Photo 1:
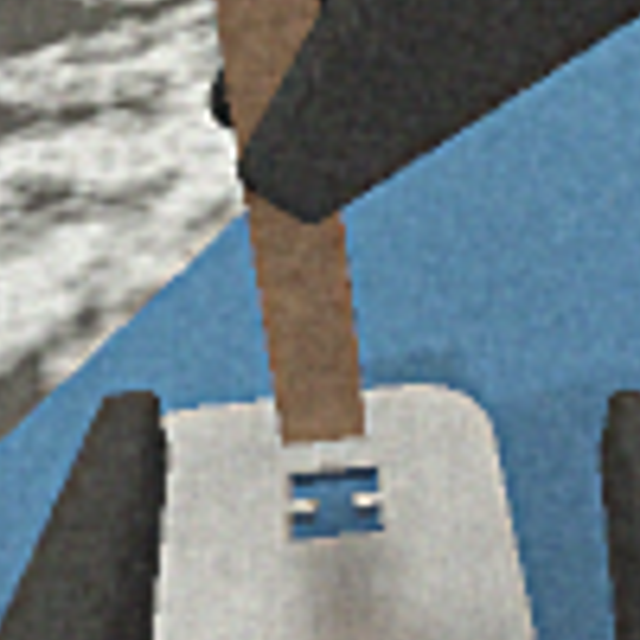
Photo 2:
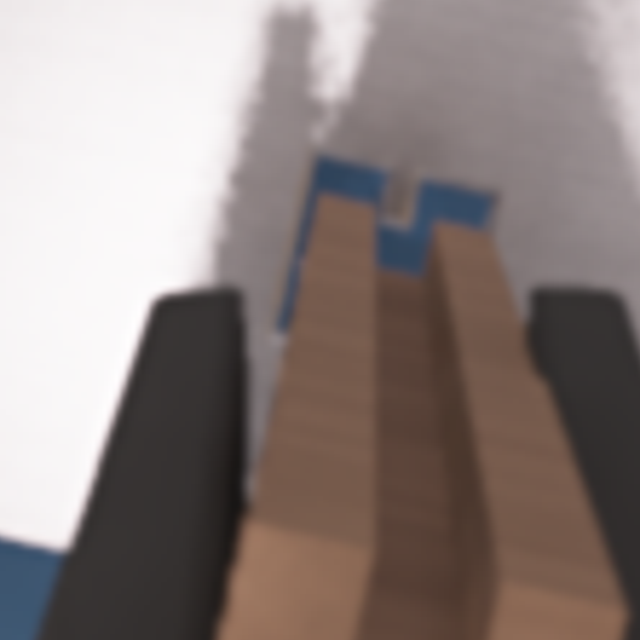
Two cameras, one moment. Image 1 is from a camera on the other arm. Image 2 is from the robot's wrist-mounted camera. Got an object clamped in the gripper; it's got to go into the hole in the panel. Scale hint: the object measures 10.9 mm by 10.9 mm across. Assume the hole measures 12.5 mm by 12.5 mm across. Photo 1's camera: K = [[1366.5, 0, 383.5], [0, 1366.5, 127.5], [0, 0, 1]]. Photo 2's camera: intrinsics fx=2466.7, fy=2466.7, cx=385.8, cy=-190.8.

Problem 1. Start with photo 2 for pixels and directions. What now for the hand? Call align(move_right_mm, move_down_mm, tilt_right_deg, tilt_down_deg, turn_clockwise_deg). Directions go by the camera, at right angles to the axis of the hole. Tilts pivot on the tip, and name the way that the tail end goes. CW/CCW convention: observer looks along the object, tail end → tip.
align(0.0, 0.0, 0, 0, 0)
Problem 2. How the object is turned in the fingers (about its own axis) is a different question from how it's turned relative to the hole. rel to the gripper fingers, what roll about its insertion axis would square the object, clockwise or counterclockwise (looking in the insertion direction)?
counterclockwise
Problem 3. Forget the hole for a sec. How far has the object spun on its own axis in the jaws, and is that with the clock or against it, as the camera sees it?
13 degrees with the clock
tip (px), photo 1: (322, 413)
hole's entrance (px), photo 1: (334, 499)
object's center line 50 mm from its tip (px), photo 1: (278, 79)
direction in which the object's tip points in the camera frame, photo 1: [0.08, 0.86, 0.50]
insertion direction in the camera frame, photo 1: [0.08, 0.86, 0.50]
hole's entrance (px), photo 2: (384, 264)
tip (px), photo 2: (385, 300)
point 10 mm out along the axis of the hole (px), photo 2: (384, 286)
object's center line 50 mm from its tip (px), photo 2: (389, 487)
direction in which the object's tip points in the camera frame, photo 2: [0.00, 0.04, 1.00]
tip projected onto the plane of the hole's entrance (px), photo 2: (385, 264)
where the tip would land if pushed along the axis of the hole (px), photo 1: (334, 499)
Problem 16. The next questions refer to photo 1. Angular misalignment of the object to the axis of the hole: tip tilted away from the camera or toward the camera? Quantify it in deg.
0°
